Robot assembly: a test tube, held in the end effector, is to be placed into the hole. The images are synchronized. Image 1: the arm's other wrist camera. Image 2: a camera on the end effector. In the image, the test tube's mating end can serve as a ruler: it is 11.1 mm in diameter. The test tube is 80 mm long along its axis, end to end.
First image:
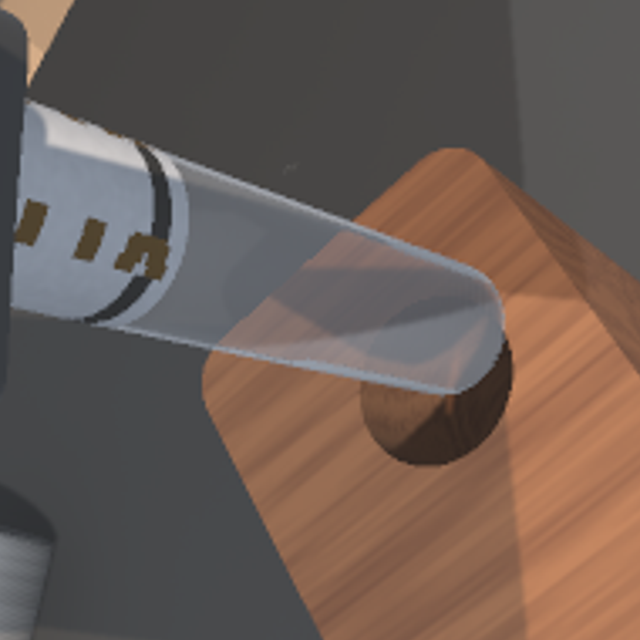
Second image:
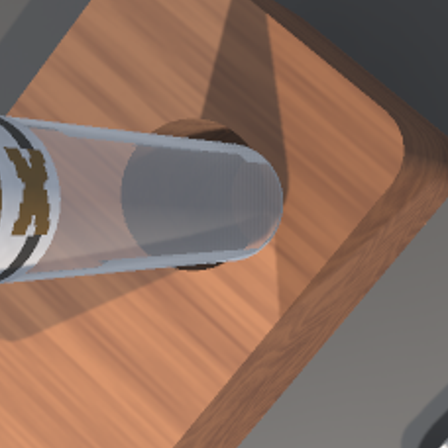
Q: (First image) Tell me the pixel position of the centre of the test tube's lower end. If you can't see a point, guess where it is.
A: (451, 330)

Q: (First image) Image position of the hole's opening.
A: (434, 380)

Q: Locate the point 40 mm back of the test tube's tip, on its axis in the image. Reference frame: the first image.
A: (111, 232)

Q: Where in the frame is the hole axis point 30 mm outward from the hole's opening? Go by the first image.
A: (210, 279)

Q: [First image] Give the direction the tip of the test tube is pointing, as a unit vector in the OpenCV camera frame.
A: [0.55, 0.21, 0.81]

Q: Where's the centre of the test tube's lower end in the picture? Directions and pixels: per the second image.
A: (232, 202)

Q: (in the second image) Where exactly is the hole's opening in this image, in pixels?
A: (191, 194)

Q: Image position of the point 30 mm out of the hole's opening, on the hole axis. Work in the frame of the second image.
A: (52, 189)

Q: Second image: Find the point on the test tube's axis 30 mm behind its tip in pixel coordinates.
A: (63, 200)

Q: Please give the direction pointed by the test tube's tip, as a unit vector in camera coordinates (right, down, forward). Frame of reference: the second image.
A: [0.39, -0.02, 0.92]

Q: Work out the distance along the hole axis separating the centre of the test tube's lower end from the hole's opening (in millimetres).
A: 0.6 mm

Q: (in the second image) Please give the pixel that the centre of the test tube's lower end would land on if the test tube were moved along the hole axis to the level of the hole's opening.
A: (234, 202)

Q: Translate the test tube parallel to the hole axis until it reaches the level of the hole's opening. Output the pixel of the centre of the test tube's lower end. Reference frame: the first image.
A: (455, 332)

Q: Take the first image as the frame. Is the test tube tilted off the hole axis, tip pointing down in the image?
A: no

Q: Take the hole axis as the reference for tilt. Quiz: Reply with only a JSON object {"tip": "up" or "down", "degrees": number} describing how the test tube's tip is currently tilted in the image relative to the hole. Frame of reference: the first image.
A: {"tip": "up", "degrees": 6}

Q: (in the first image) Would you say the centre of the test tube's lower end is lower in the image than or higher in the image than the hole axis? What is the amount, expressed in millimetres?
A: higher, 4.4 mm

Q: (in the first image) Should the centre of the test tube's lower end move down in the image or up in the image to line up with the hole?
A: down
